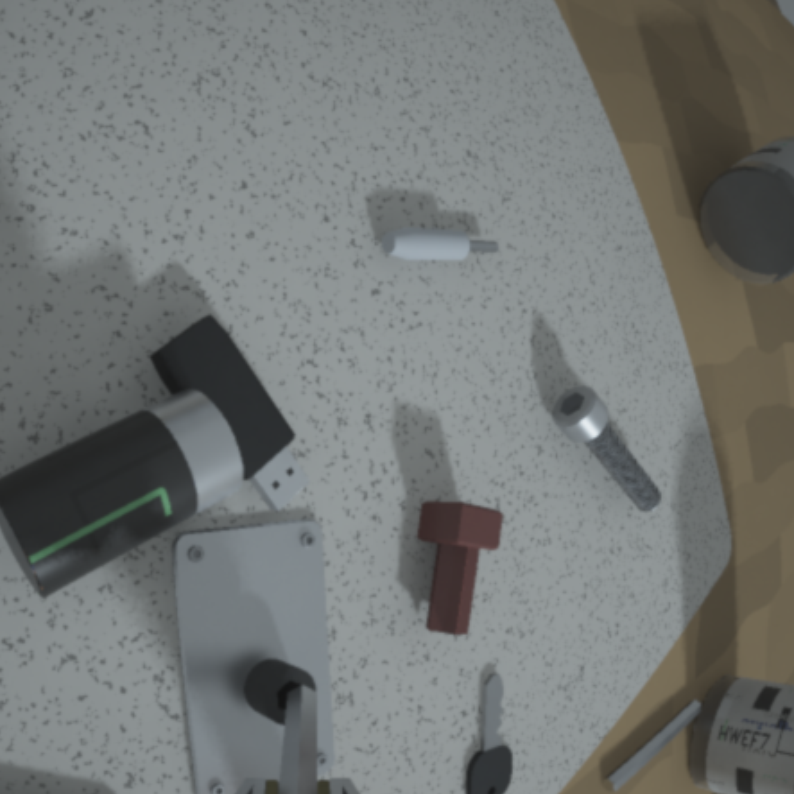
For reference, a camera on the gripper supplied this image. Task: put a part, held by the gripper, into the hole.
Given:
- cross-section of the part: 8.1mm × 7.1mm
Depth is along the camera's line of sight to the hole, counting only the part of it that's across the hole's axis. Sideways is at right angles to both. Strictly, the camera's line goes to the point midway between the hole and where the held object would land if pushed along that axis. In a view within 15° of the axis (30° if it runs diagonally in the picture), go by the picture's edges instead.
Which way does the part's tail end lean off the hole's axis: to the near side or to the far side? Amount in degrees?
near side, 26.5°
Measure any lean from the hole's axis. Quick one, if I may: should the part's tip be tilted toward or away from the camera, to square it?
Toward
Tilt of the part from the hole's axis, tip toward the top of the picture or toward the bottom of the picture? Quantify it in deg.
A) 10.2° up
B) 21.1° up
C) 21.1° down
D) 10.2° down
B
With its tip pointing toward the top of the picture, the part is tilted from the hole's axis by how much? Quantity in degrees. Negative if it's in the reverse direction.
21.1
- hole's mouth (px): [291, 696]
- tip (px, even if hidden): [302, 699]
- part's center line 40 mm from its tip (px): [299, 778]
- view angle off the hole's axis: 35.0°
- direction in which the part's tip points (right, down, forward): [-0.02, -0.09, 1.00]
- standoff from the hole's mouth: 4.6 mm
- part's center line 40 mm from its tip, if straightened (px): [409, 747]
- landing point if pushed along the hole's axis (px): [292, 694]
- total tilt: 33.4°
